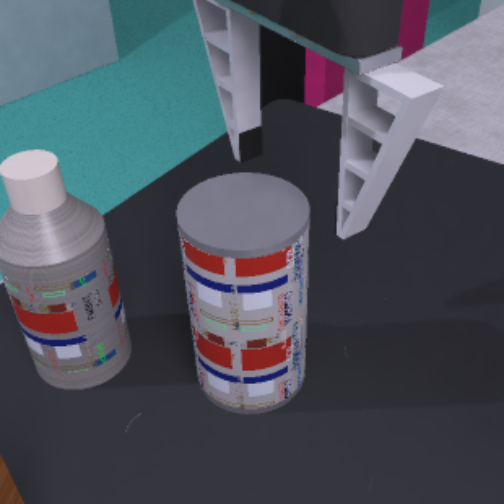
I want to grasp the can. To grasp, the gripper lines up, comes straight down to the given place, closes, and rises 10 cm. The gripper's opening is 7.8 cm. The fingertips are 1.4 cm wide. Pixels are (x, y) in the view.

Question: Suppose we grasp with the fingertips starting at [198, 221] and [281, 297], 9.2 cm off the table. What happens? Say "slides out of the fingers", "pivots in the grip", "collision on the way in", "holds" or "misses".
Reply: holds
